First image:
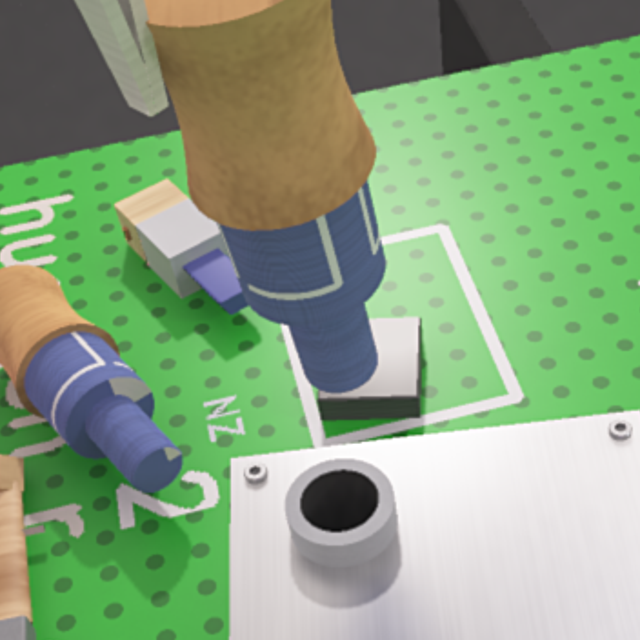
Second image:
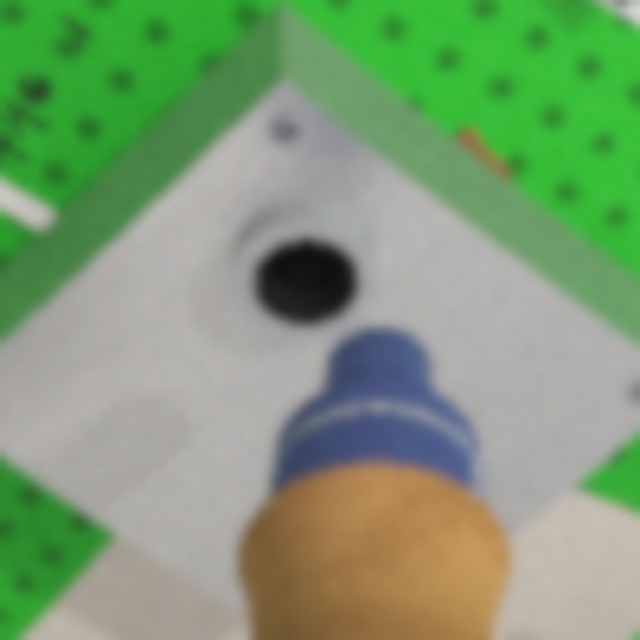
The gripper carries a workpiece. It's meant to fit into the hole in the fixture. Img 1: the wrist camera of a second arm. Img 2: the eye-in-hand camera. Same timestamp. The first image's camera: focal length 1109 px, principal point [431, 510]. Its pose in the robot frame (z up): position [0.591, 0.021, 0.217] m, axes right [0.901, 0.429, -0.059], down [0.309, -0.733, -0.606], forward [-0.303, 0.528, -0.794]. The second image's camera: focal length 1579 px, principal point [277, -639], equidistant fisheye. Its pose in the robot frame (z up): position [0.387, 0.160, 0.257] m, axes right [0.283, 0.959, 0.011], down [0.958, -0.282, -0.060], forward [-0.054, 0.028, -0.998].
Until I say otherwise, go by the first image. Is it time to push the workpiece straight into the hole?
Not yet. Swing the workpiece's tail end 5° right, pivoting on its leading end. Move the workpiece 5.1 mm left and 7.7 mm closer to the camera. Then slide it straight in.
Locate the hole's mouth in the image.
[339, 500]
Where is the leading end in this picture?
[341, 365]
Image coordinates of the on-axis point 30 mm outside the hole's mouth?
[318, 397]
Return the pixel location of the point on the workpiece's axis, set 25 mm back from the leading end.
[310, 263]
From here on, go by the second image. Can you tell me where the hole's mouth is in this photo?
[305, 283]
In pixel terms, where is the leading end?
[379, 367]
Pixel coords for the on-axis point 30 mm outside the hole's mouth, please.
[312, 390]
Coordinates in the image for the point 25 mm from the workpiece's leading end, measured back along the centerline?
[376, 469]
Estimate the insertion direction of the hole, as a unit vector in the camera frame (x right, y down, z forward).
[-0.01, 0.06, 1.00]
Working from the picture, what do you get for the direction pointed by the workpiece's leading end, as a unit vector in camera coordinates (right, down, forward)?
[0.07, 0.09, 0.99]
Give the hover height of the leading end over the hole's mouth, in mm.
29.0
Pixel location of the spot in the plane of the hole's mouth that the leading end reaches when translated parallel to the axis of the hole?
[365, 265]
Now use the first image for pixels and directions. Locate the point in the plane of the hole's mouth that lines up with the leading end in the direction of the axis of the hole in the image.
[359, 466]
